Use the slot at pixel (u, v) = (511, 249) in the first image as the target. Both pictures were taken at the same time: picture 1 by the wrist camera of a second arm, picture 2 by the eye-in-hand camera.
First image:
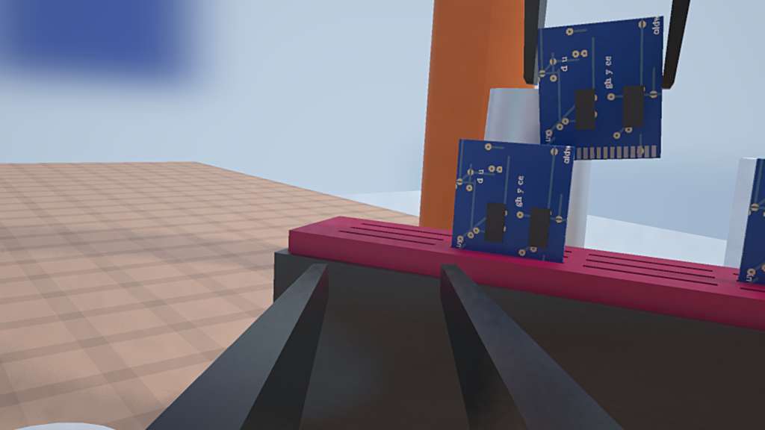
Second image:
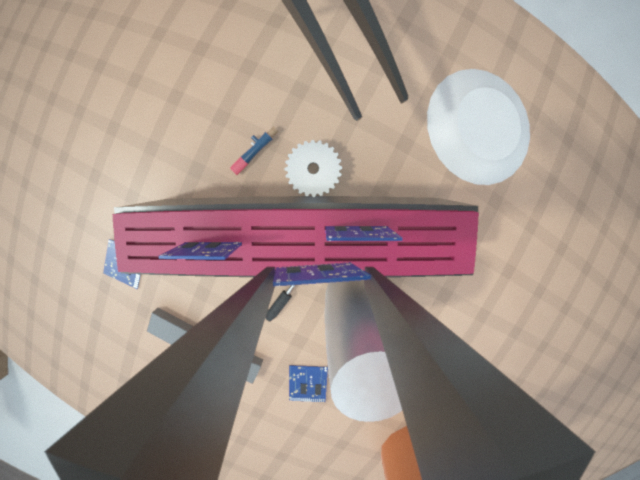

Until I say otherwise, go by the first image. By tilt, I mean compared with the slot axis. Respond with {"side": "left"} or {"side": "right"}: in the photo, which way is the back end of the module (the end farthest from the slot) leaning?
{"side": "left"}
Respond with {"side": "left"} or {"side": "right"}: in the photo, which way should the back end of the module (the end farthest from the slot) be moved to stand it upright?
{"side": "right"}
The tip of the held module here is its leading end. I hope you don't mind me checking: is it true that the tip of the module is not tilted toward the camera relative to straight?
Yes
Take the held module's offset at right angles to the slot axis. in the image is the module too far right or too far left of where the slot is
too far right
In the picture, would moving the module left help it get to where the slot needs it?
Yes
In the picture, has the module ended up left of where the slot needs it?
No
